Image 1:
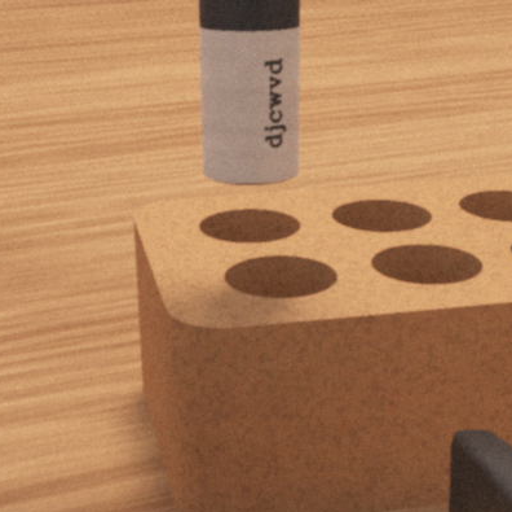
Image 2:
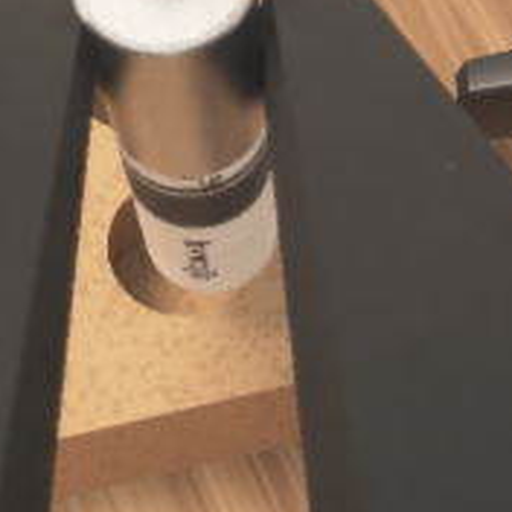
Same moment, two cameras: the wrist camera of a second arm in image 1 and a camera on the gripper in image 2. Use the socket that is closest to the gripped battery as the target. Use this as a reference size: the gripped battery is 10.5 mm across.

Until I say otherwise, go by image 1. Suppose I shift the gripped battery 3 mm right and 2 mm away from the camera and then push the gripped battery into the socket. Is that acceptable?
Not yet. Swing the gripped battery's top 4° towards the camera, pivoting on its tip. Then make that move, and slide it straight in.
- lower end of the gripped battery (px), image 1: (250, 175)
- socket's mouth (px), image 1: (280, 275)
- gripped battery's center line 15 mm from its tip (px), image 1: (249, 32)
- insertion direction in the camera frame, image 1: [0.01, 0.89, 0.46]
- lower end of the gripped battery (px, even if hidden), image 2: (211, 231)
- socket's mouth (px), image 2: (181, 244)
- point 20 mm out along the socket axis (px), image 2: (181, 159)
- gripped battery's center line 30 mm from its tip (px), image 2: (182, 74)
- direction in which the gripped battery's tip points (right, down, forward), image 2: [0.06, 0.42, 0.91]
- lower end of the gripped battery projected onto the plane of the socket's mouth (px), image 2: (208, 280)
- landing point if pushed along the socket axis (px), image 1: (251, 283)
